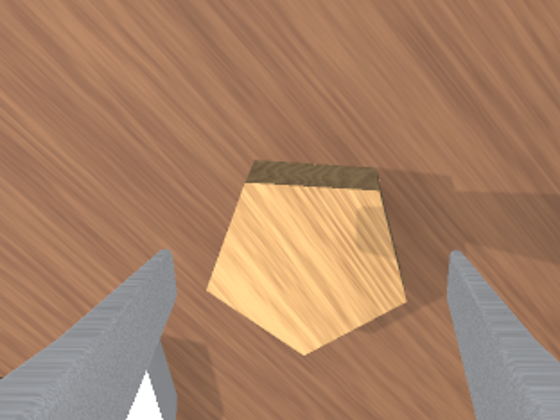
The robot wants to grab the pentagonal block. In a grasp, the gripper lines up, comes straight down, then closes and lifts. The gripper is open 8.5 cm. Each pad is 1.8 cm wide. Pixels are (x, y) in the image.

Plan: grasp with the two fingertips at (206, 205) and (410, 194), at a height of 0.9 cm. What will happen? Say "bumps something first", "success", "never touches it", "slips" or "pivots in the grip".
success
